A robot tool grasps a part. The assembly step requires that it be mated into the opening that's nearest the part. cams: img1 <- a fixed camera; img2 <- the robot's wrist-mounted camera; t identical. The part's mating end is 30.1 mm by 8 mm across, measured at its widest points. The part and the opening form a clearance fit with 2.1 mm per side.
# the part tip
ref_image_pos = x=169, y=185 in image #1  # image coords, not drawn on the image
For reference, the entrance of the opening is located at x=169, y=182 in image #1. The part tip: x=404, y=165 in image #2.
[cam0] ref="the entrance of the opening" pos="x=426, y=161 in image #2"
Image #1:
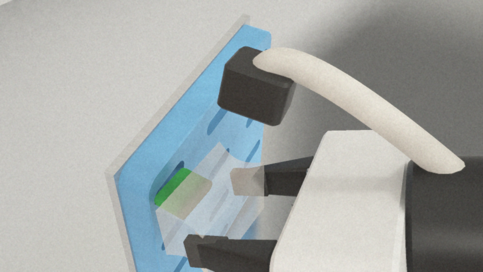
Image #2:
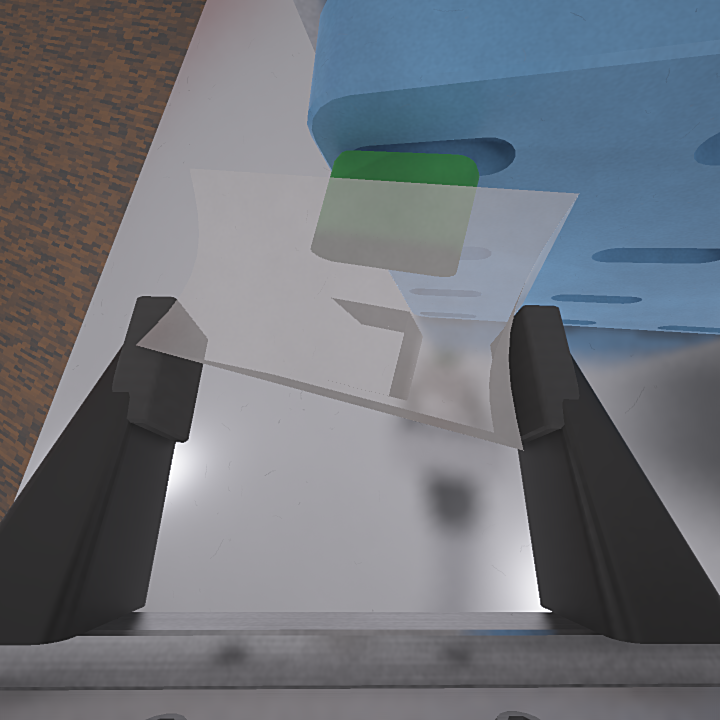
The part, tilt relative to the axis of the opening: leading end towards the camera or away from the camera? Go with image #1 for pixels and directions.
Away
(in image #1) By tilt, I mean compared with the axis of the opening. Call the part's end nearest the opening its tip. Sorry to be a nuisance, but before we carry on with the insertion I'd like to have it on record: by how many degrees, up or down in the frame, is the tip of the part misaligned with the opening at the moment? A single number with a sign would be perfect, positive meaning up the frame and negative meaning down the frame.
+5°
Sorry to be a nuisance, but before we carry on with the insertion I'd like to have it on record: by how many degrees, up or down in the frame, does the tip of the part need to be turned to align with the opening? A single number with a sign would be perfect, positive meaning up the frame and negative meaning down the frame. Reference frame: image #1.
-5°
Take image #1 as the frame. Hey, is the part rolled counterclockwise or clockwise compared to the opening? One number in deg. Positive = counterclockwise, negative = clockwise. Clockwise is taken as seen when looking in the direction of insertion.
2
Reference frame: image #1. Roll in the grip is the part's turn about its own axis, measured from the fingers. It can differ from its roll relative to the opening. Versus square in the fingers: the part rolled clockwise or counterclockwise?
Counterclockwise
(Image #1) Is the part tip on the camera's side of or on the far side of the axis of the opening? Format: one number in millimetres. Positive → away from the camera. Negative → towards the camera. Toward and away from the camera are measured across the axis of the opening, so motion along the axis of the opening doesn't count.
-4.8
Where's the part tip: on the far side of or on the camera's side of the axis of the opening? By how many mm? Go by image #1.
Camera's side, 4.8 mm
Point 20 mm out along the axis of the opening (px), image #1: x=198, y=194
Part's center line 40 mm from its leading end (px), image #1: x=225, y=215
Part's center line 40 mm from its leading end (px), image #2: x=355, y=356
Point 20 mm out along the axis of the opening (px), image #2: x=416, y=255
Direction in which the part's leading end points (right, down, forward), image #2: [0.25, -0.97, 0.07]
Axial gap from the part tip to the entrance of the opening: 2.6 mm
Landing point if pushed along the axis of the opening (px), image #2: x=405, y=152
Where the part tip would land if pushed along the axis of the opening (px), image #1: x=165, y=183
